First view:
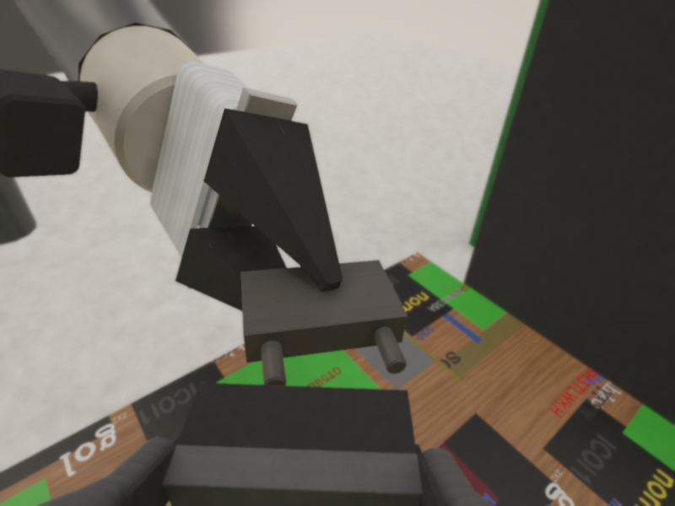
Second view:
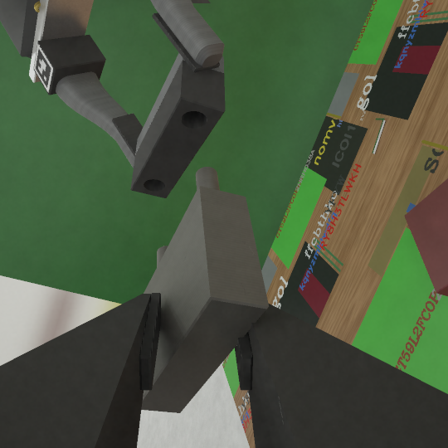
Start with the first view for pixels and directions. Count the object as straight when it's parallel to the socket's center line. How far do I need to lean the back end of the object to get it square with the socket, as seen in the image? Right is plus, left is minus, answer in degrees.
14°
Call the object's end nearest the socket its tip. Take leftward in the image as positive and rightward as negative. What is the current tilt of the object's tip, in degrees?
-14°
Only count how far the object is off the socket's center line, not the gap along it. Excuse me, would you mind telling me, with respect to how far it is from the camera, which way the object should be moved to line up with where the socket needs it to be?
Nearer the camera
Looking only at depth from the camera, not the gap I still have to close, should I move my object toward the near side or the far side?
Toward the near side.
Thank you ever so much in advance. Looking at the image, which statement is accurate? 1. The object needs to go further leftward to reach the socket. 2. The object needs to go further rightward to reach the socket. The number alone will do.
1
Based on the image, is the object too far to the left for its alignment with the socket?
No
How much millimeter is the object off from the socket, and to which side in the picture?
8.7 mm to the right
